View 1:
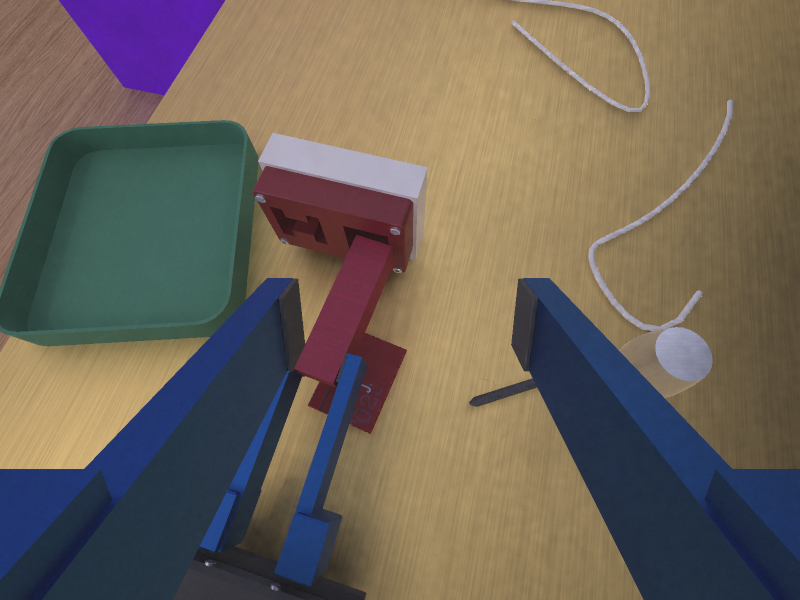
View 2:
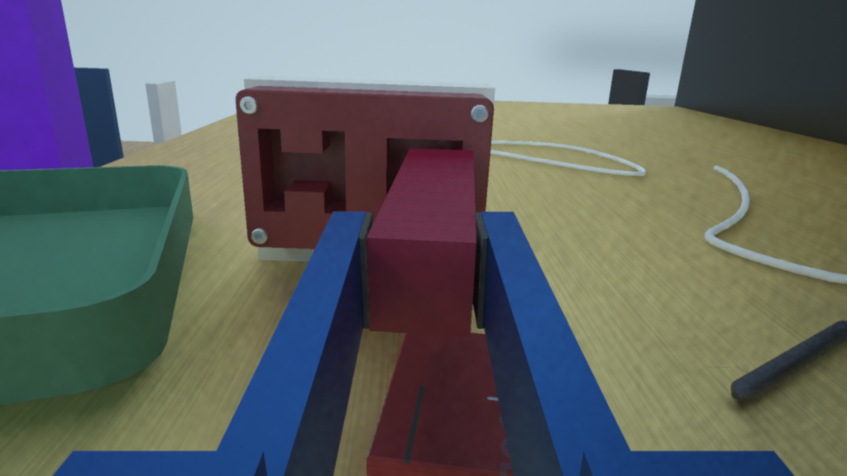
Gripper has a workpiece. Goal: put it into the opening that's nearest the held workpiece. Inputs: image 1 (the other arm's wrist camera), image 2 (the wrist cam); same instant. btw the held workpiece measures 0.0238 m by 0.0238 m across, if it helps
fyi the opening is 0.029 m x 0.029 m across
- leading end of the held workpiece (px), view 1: [375, 249]
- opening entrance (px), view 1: [367, 243]
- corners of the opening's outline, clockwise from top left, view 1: [343, 225], [387, 236], [389, 258], [349, 248]
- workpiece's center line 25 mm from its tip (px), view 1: [361, 282]
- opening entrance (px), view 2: [423, 176]
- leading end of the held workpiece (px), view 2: [440, 180]
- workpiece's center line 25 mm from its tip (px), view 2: [436, 200]
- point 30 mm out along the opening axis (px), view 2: [423, 197]
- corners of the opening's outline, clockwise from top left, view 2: [386, 137], [463, 140], [458, 213], [386, 210]
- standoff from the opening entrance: 0.003 m
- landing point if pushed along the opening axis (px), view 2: [440, 178]
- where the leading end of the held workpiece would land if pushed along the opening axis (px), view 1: [377, 245]
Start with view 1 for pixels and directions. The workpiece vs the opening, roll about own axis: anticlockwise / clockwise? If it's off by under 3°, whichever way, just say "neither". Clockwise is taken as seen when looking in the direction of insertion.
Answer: neither
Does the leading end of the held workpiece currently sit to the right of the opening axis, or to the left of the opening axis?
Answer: right
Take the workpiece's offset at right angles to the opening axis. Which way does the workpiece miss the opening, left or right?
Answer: right
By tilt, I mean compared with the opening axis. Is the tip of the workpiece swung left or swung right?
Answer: It's swung right.
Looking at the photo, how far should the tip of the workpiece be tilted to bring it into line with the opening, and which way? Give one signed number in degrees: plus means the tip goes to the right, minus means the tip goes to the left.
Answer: -4°
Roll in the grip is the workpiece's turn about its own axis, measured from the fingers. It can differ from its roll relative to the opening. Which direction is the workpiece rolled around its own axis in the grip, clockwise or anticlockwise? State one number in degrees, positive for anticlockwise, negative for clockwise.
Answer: -1
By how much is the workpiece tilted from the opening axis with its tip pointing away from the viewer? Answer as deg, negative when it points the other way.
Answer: -3
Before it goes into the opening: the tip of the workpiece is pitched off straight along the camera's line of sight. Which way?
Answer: Toward the lens
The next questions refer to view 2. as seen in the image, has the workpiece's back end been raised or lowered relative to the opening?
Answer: it's been lowered.
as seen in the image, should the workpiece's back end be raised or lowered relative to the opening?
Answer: it should be raised.
